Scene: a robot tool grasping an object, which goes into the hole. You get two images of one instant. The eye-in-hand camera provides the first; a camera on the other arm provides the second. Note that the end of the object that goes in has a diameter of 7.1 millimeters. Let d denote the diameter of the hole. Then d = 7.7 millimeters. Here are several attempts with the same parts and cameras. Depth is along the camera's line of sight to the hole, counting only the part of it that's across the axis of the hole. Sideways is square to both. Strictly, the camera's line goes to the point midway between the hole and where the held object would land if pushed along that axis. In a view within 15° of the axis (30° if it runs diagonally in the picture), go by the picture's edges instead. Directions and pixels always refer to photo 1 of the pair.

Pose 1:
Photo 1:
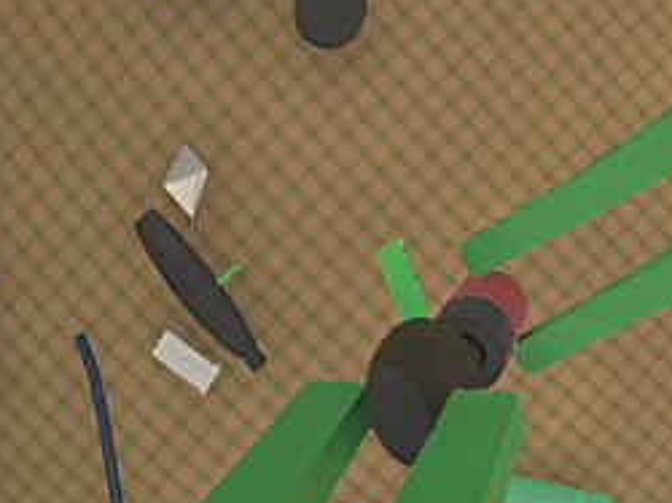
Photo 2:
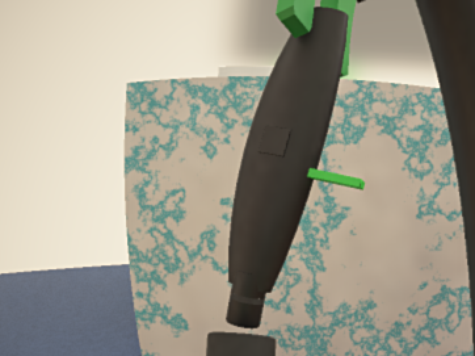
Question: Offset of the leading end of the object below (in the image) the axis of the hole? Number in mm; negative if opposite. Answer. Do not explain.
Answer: 0.0
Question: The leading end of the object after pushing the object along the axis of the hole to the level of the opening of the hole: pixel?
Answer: (463, 354)

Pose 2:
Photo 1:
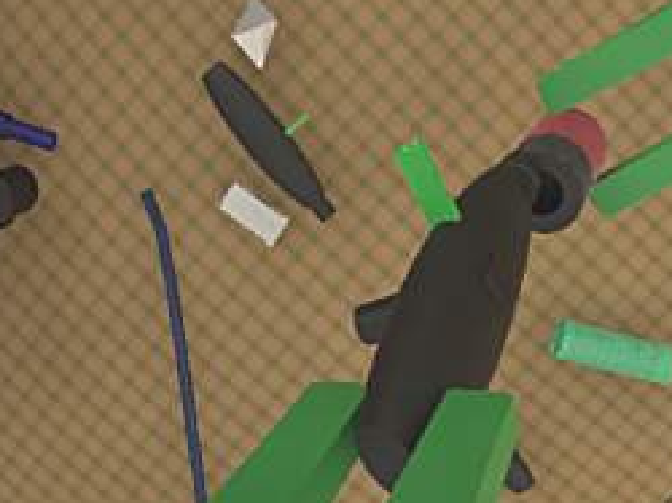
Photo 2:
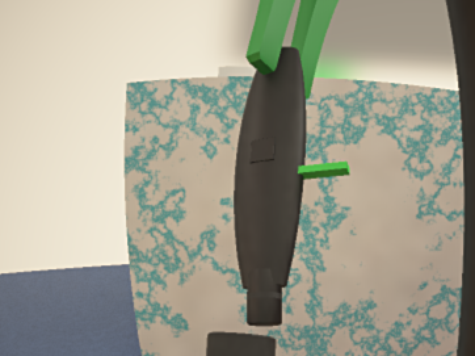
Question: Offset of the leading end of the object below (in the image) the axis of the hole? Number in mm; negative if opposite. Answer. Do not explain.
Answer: -4.3
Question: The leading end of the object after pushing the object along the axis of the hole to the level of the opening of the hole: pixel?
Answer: (525, 166)

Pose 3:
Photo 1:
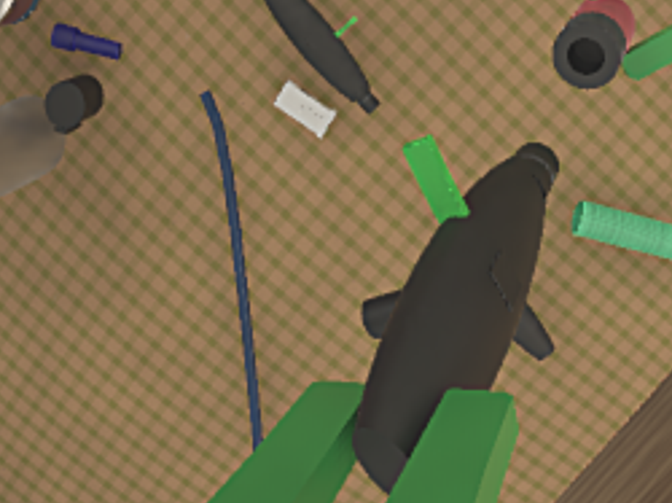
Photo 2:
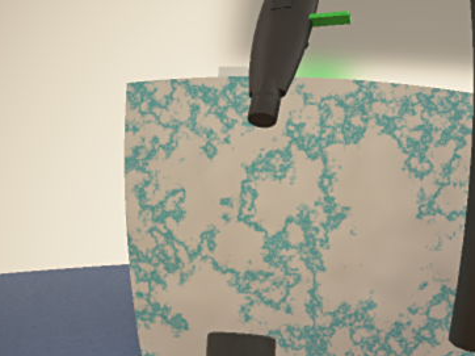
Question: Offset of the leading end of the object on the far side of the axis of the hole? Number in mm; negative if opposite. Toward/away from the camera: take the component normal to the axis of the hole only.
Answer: +0.8
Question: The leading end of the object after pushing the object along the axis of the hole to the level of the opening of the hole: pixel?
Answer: (590, 63)

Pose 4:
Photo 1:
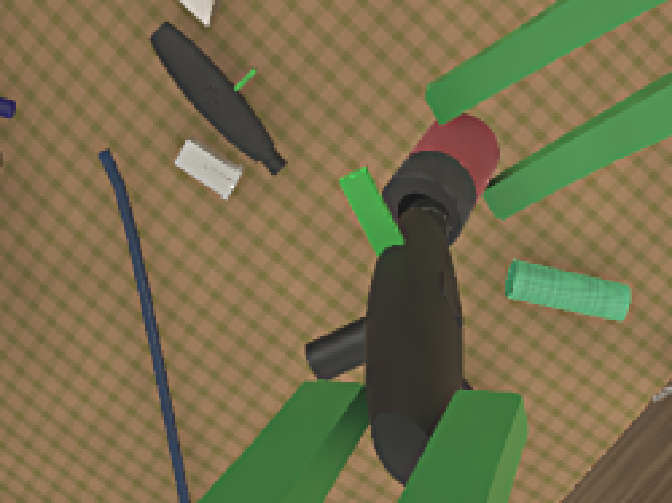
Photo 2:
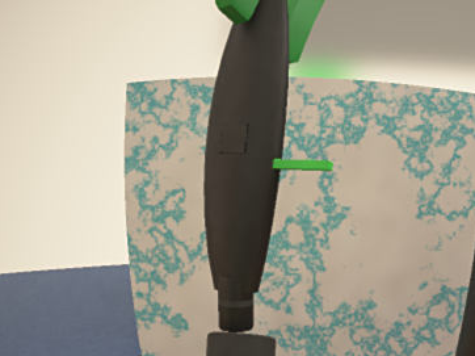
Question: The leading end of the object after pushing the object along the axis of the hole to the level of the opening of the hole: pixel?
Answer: (430, 215)
